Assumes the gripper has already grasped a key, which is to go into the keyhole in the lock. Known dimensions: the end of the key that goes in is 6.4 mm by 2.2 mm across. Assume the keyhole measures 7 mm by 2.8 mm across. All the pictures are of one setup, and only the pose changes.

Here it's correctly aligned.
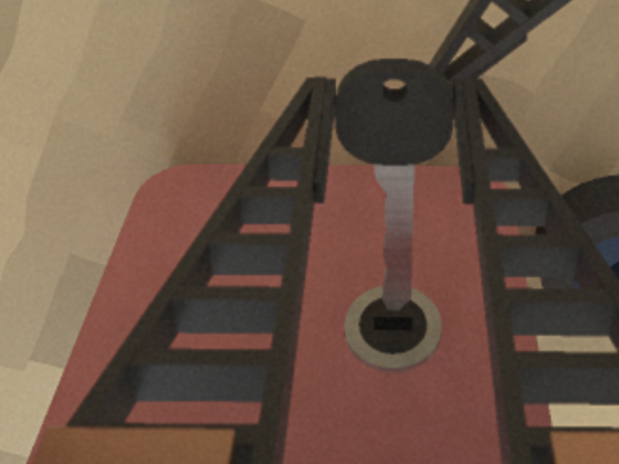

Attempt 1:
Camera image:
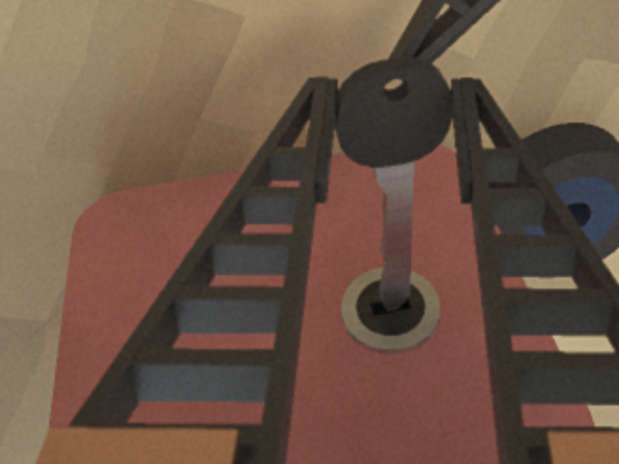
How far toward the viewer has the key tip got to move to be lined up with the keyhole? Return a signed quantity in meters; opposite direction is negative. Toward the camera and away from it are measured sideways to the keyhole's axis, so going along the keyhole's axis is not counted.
0.0000
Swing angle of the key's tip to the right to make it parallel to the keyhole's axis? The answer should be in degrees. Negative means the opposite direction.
0
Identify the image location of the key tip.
x=391, y=305
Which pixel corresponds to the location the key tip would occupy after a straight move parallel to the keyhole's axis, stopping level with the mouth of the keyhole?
x=391, y=305

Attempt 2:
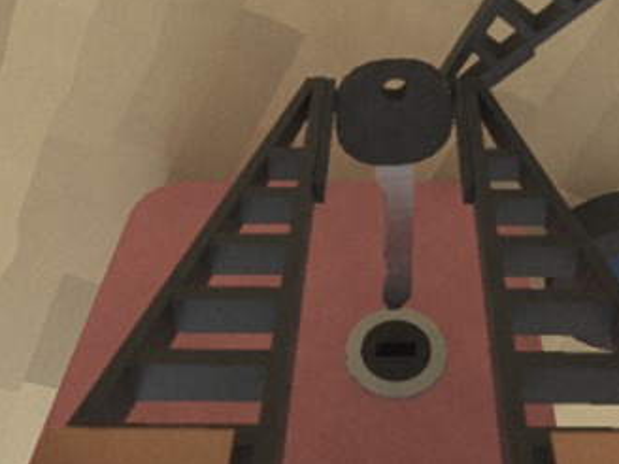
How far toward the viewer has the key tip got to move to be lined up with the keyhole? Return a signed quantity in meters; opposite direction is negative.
+0.0058
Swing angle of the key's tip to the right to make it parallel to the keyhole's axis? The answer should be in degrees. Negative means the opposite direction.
0
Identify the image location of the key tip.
x=393, y=304
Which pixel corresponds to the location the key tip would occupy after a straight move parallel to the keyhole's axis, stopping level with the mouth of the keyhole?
x=393, y=321
